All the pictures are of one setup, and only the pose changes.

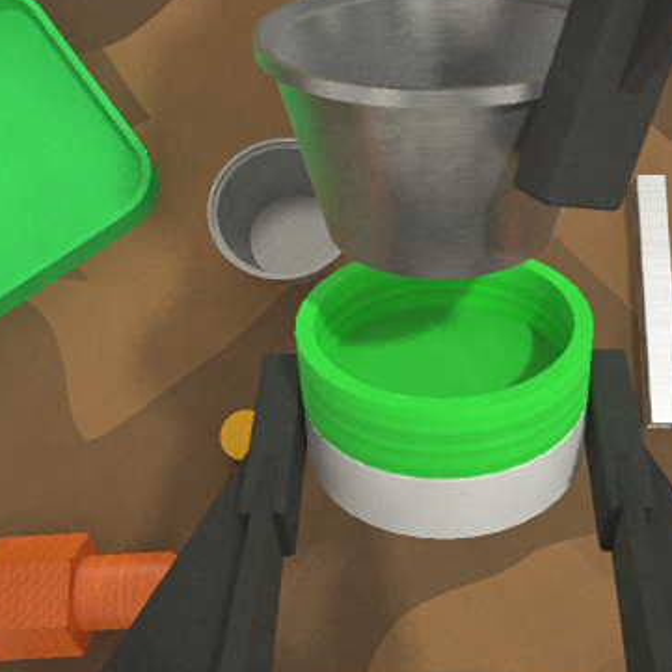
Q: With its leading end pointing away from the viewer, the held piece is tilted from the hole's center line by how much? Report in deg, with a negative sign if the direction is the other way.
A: 0

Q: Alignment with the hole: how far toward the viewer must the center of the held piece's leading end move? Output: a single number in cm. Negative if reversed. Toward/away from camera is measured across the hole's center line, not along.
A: 0.00

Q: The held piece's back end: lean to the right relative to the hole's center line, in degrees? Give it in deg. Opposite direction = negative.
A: 0

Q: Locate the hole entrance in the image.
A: (444, 316)

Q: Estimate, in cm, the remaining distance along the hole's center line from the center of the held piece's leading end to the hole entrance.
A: 1.64 cm

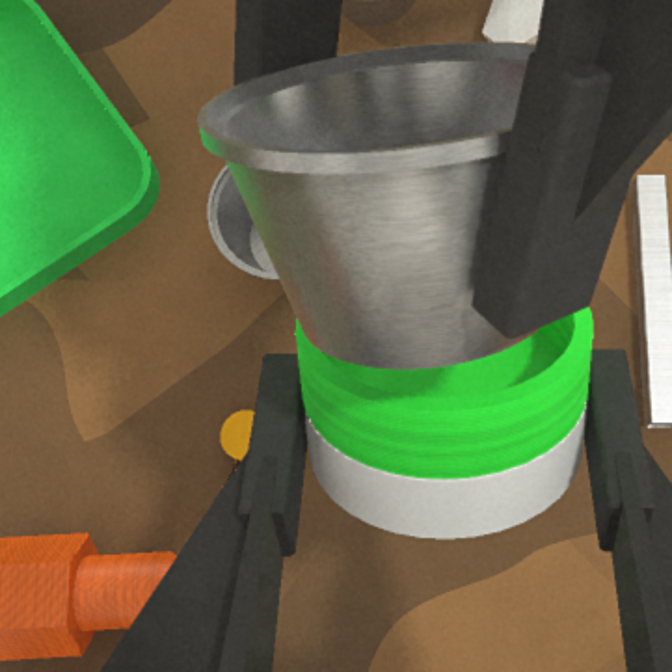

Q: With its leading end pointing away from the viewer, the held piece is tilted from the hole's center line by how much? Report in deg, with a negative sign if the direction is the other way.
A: -6

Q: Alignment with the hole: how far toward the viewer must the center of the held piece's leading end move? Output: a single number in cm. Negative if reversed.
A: -1.78

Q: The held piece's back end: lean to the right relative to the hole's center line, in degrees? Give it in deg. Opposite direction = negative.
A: -5

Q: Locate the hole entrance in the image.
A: (444, 316)

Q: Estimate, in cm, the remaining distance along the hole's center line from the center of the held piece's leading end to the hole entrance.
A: 1.39 cm
